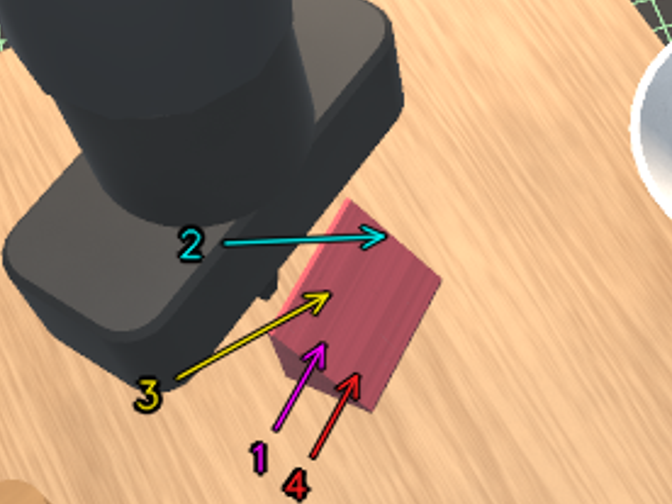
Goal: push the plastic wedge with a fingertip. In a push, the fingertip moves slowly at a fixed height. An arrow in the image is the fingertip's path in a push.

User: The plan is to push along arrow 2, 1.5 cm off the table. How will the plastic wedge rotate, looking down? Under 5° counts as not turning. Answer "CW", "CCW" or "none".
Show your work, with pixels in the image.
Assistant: The push goes from [224, 243] to [382, 236].
In the image, it goes mostly right.
The center of mass is at [348, 307].
The push's line passes above the center of mass.
Pushing right, above the center of mass, turns it clockwise.
Answer: CW
